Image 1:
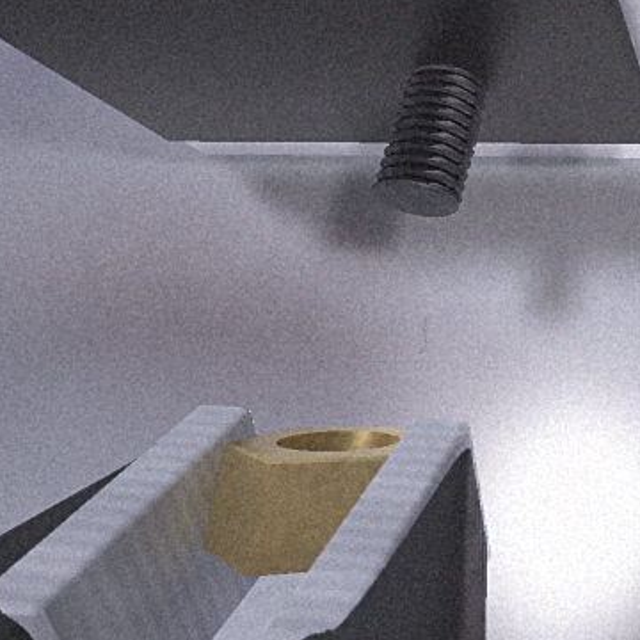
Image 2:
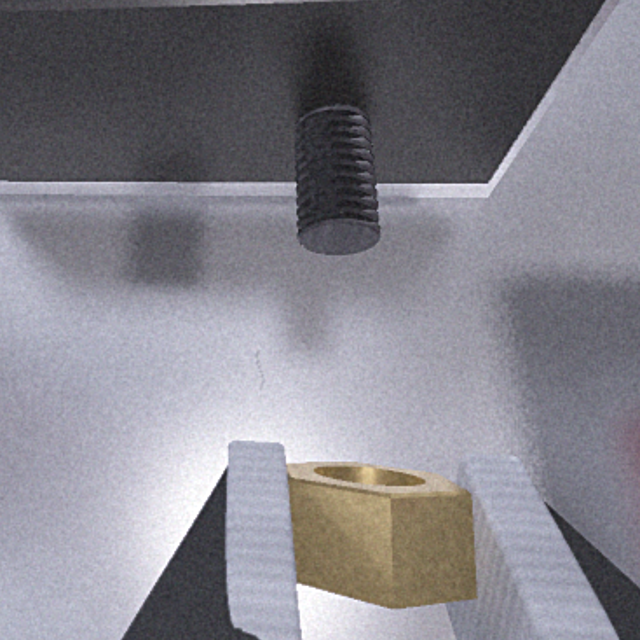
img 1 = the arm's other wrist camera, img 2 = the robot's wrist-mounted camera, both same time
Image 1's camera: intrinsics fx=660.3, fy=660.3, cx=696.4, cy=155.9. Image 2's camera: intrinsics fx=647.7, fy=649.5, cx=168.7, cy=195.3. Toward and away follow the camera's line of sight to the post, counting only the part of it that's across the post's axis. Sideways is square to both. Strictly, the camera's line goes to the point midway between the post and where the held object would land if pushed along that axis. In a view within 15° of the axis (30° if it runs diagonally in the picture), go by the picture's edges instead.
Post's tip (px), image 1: x=415, y=201
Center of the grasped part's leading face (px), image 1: x=340, y=440
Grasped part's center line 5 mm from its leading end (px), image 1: x=330, y=498
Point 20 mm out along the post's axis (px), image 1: x=363, y=379
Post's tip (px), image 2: x=338, y=240
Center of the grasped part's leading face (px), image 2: x=368, y=475
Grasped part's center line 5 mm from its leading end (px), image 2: x=369, y=531
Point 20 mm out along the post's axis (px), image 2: x=349, y=415
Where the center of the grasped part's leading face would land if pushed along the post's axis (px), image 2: x=351, y=231
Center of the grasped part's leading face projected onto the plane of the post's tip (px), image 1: x=414, y=192
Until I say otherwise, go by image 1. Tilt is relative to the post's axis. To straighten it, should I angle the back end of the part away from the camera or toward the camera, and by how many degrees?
Toward the camera, 12 degrees
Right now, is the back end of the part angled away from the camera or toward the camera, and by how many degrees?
Away from the camera, 12 degrees
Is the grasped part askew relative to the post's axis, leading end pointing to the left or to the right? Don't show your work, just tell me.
Left
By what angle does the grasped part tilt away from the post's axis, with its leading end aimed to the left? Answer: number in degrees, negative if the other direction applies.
7
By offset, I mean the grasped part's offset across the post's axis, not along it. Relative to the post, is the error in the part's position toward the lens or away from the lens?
Toward the lens
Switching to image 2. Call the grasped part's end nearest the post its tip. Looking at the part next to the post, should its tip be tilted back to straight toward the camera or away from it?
Its tip should be tilted back away from the camera.
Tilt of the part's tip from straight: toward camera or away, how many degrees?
Toward, 14°
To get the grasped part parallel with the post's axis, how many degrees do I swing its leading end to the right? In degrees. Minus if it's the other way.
-3
